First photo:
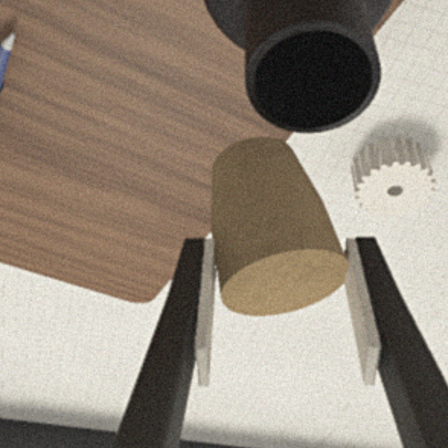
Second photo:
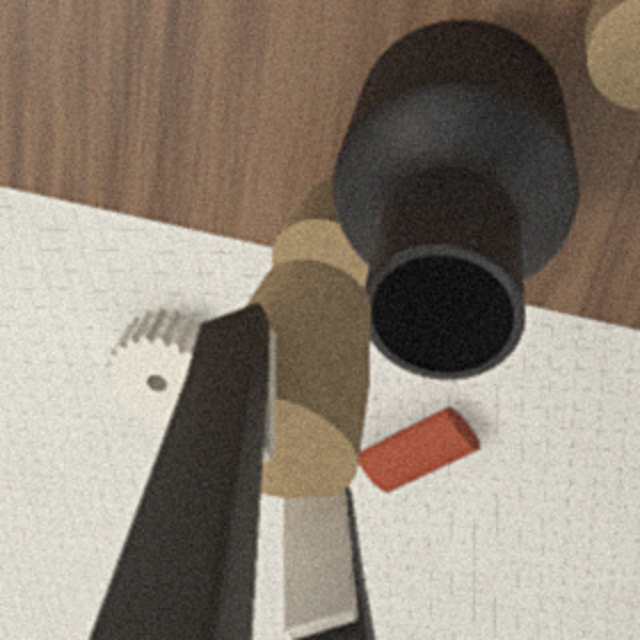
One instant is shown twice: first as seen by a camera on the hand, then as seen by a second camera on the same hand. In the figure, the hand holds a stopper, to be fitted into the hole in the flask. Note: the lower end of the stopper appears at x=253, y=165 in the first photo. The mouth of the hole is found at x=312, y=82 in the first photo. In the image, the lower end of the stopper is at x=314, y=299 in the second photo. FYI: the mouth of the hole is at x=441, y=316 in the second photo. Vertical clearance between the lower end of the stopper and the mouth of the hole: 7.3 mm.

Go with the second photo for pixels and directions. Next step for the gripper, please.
Swing the stopper's rear end 14° closer to the camera, pivoting on its leading end. Move the stopper 26.5 mm right and 2.5 mm farther from the camera. Then guide it straight in.
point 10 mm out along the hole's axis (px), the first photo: x=316, y=107
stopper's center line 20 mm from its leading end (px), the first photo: x=269, y=226
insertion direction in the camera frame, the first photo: [0.00, -0.72, 0.69]
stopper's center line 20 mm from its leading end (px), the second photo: x=292, y=375
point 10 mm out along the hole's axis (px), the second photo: x=439, y=344
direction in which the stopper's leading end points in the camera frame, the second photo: [0.24, -0.65, 0.73]
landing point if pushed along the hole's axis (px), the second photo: x=320, y=281
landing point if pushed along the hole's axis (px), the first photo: x=253, y=147
